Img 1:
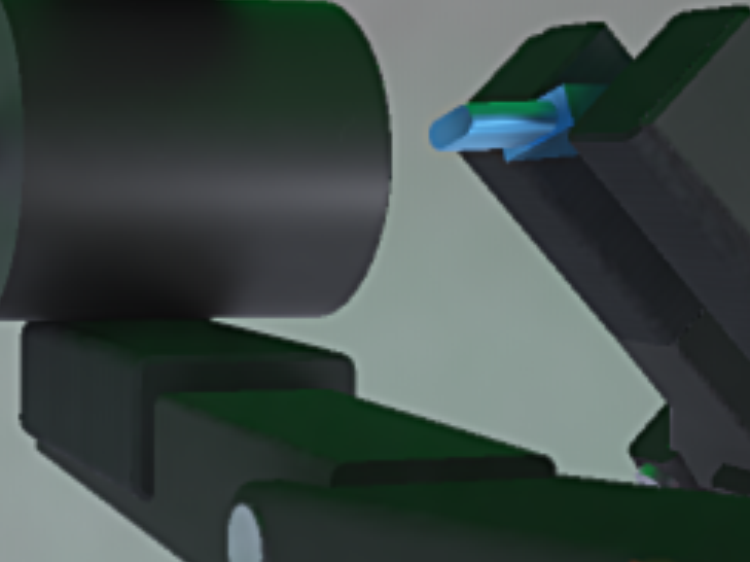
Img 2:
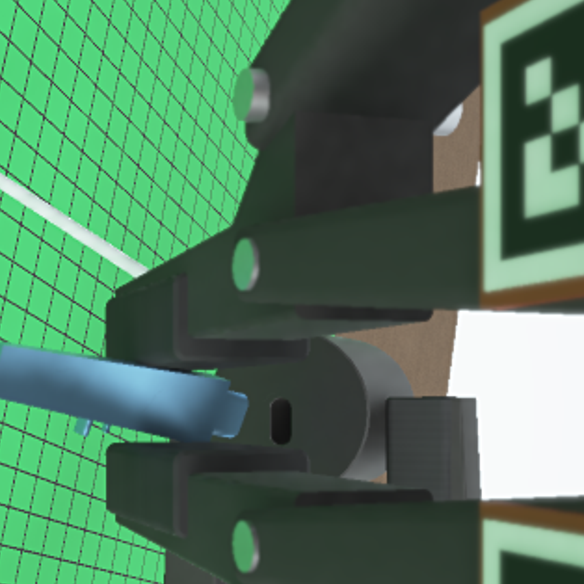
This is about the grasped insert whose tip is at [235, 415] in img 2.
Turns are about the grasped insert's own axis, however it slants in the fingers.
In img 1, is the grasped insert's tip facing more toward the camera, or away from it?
Toward

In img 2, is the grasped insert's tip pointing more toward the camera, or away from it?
Away

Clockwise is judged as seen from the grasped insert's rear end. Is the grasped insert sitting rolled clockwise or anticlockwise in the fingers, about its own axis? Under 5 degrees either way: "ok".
Clockwise

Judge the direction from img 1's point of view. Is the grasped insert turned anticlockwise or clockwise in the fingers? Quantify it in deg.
Anticlockwise, 19 degrees

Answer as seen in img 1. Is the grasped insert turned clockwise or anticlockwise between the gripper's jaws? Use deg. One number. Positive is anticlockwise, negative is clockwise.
19

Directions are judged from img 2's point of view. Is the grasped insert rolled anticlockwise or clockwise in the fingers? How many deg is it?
Clockwise, 19 degrees
